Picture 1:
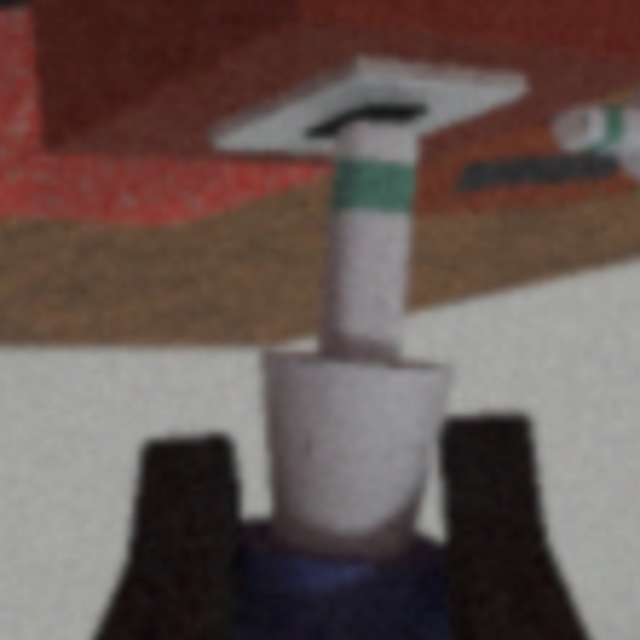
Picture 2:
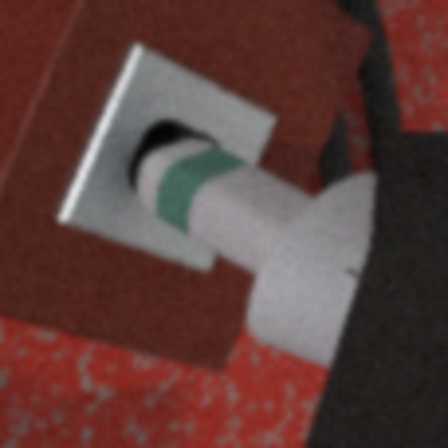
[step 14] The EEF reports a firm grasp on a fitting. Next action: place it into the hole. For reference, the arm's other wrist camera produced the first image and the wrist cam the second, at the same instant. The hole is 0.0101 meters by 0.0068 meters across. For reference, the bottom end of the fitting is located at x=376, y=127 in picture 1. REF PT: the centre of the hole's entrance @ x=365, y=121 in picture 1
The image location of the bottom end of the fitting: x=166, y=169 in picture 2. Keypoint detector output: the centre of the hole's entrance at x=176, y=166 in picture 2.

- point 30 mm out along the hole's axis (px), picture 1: x=413, y=507
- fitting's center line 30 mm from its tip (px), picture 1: x=343, y=517
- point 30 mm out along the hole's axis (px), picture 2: x=427, y=282
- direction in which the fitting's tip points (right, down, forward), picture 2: [-0.82, -0.46, 0.32]
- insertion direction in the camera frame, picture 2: [-0.75, -0.37, 0.54]
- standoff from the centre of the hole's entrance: 1.0 mm
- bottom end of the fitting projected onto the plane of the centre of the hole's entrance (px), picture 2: x=160, y=166
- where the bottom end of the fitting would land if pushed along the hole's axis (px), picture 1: x=375, y=115
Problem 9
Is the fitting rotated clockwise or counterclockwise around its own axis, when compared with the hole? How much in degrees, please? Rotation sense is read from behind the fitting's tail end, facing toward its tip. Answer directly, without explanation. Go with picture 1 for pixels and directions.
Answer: counterclockwise, 28.3°
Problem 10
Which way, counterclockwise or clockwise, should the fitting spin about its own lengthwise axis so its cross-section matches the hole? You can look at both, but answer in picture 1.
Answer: clockwise
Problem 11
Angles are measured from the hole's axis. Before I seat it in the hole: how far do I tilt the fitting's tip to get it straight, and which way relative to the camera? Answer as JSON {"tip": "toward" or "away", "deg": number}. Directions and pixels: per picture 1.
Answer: {"tip": "away", "deg": 8.3}
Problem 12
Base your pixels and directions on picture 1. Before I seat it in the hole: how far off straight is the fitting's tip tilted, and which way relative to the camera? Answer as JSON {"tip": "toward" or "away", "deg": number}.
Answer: {"tip": "toward", "deg": 8.3}
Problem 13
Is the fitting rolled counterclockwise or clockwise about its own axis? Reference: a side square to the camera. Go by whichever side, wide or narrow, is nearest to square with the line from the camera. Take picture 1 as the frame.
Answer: clockwise
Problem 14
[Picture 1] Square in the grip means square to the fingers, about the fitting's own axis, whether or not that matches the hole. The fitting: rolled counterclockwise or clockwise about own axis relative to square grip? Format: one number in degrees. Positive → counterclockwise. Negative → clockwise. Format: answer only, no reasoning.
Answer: -11.7
